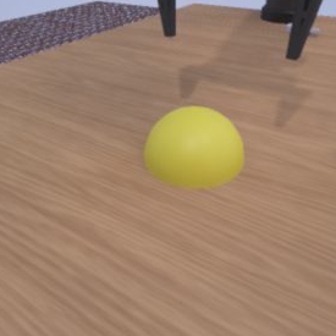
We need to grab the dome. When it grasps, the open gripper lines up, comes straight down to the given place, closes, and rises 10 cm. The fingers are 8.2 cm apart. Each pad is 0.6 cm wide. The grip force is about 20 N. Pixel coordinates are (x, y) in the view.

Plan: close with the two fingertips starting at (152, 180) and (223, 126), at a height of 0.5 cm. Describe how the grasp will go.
It's held firmly, and lifts cleanly.
